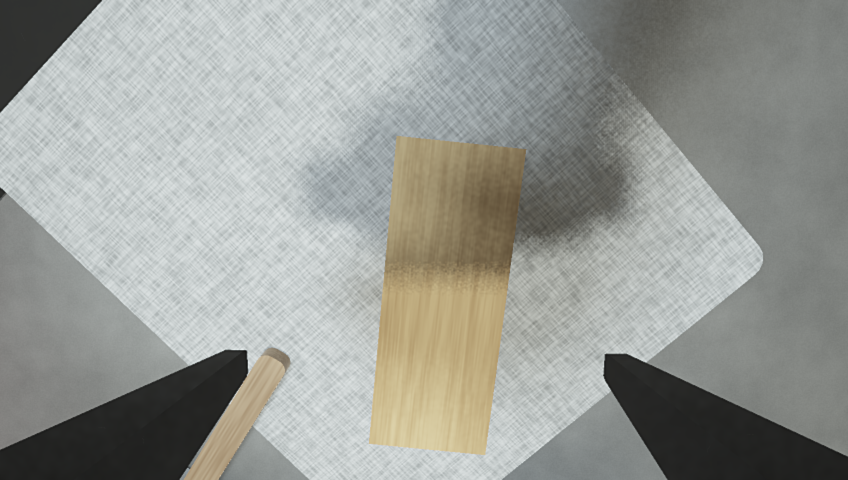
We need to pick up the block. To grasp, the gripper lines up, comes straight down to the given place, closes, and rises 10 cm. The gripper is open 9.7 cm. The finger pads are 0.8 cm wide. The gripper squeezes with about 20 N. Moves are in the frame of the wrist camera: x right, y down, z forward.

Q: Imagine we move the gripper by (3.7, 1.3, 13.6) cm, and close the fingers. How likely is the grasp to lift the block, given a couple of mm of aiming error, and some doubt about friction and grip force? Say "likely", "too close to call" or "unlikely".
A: unlikely
